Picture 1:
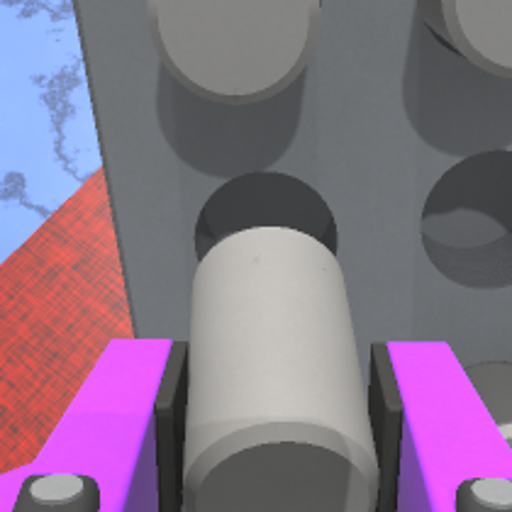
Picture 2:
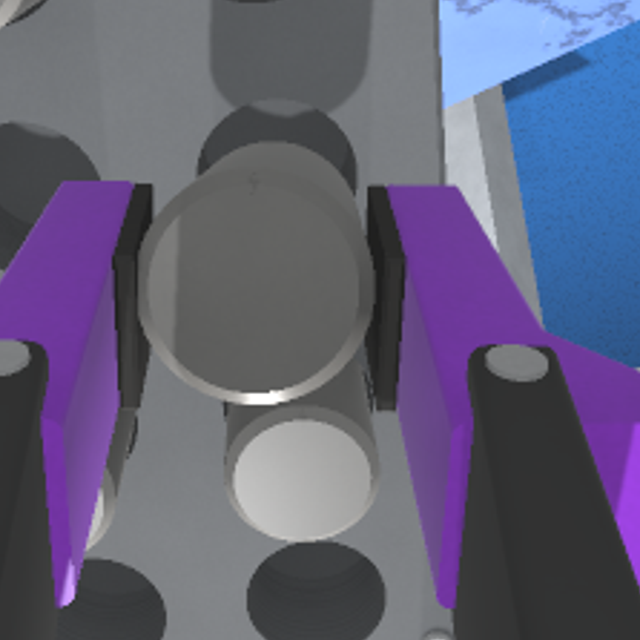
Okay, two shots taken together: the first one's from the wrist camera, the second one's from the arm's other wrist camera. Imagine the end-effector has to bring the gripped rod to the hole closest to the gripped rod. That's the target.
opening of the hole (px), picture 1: (266, 242)
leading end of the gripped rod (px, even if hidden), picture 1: (268, 287)
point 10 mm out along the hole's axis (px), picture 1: (265, 261)
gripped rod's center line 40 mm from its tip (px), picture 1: (280, 465)
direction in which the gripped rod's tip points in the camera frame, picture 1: [-0.06, -0.62, 0.78]
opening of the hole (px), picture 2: (277, 178)
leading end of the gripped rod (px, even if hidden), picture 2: (273, 226)
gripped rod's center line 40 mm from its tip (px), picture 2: (257, 278)
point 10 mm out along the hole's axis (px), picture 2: (277, 197)
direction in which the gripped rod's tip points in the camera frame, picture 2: [0.04, -0.12, 0.99]
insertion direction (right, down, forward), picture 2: [-0.01, -0.32, 0.95]
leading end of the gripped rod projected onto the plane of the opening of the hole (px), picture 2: (272, 179)
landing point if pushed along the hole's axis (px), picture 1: (270, 241)
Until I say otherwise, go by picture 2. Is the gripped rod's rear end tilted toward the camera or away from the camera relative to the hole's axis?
toward
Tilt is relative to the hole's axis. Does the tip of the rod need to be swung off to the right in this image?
No.
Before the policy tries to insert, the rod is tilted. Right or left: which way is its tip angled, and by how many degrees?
Right, 3 degrees
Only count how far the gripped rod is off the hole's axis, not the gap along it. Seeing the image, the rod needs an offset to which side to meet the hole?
The right
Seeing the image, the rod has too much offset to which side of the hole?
The left
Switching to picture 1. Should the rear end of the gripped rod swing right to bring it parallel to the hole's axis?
no
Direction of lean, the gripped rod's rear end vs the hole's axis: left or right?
right
